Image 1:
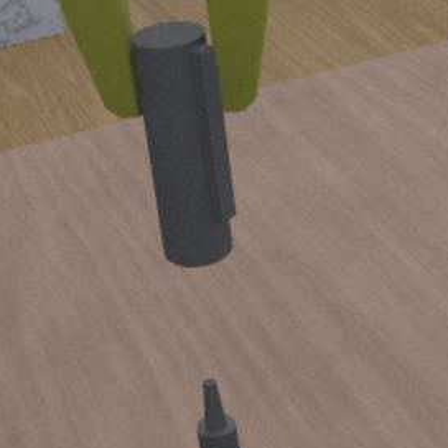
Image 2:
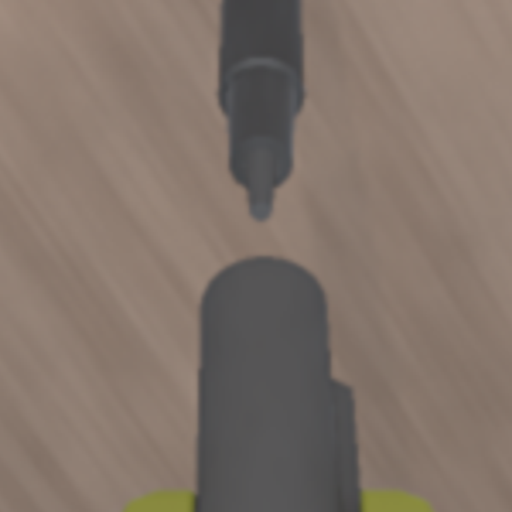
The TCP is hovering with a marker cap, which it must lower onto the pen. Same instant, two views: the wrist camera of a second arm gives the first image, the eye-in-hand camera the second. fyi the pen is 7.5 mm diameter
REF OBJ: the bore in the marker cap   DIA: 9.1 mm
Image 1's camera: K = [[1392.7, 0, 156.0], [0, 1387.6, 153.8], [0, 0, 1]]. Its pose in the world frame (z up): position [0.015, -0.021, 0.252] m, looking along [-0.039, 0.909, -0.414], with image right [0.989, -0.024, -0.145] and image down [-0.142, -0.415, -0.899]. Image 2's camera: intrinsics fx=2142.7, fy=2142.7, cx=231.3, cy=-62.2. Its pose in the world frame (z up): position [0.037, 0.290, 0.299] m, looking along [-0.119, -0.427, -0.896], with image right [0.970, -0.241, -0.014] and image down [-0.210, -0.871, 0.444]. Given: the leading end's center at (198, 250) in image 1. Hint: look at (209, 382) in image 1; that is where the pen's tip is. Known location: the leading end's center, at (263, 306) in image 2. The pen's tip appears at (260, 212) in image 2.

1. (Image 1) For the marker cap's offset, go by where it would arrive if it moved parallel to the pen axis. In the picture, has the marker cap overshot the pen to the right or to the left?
It has overshot to the right.
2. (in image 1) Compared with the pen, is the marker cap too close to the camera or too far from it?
Too far
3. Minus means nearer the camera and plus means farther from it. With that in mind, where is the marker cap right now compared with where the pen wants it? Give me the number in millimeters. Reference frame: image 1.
+5 mm
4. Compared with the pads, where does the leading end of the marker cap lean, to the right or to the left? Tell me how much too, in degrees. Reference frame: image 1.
left, 0.7°
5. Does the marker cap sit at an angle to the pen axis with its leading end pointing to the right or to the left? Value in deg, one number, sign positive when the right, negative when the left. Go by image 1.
-0.6
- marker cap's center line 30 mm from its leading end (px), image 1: (174, 82)
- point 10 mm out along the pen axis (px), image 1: (201, 331)
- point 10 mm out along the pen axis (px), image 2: (260, 270)
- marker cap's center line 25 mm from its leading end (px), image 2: (267, 497)
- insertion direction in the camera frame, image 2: [0.01, -0.44, 0.90]
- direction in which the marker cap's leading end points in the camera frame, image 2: [0.00, -0.45, 0.89]
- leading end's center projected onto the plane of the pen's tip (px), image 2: (263, 170)
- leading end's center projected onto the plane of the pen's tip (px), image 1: (216, 365)
